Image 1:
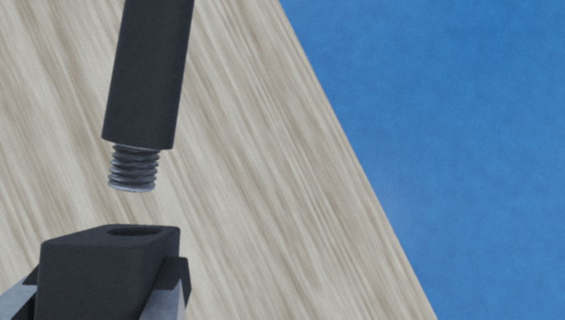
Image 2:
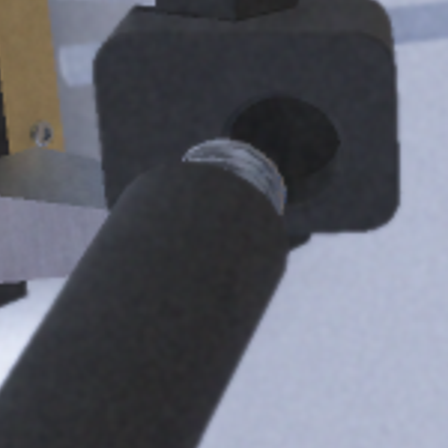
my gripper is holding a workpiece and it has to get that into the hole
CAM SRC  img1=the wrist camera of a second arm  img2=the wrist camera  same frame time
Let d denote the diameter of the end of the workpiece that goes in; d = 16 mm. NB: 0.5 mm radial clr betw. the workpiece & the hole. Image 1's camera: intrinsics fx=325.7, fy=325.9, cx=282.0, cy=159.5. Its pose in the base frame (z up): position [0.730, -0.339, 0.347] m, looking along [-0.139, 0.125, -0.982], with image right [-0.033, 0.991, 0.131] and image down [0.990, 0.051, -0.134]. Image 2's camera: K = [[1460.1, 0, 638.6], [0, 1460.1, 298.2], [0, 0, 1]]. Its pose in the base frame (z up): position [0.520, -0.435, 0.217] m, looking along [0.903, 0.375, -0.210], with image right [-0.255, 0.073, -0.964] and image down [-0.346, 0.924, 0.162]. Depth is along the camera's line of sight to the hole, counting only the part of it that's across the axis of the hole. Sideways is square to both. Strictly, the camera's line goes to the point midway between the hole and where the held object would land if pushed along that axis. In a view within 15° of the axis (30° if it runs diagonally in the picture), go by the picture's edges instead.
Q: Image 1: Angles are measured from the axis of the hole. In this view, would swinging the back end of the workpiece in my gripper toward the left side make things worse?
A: No

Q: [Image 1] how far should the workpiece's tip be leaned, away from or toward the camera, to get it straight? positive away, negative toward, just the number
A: -13°

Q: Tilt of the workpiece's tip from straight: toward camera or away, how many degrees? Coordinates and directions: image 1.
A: Away, 13°

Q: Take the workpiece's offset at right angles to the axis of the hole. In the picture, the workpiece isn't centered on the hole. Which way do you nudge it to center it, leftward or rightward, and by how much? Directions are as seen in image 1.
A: Rightward, 2.3 mm

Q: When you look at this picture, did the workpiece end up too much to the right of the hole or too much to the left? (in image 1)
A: left

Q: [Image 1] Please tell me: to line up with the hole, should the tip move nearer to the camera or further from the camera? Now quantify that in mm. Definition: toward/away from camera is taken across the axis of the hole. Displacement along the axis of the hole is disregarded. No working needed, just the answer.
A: Further, 6.1 mm

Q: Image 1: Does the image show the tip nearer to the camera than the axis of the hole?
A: Yes
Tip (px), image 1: [131, 186]
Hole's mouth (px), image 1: [135, 231]
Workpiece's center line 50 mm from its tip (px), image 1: [154, 42]
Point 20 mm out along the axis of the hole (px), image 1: [139, 177]
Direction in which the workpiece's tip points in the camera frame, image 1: [-0.21, 0.97, 0.11]
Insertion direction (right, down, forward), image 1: [-0.04, 1.00, -0.06]
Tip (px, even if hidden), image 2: [231, 187]
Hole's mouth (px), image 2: [284, 153]
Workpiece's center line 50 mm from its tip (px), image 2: [119, 386]
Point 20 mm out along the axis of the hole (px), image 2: [277, 192]
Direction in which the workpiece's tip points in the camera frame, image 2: [0.01, -0.51, 0.86]
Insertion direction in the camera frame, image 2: [-0.18, -0.36, 0.92]
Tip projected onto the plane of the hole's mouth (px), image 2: [239, 156]
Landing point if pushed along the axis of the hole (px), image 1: [128, 234]

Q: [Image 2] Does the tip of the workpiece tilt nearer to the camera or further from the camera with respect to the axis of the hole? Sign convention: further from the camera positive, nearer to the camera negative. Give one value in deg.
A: -12

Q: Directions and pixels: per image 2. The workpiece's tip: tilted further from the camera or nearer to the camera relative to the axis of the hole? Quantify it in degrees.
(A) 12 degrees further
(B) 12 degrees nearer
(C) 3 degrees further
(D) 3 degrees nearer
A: B

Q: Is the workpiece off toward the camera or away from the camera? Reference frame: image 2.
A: away from the camera
